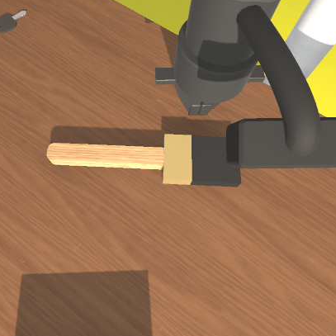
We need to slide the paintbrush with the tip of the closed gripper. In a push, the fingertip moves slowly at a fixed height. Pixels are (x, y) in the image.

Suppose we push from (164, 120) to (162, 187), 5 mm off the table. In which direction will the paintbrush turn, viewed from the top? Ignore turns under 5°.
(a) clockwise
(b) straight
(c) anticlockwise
a
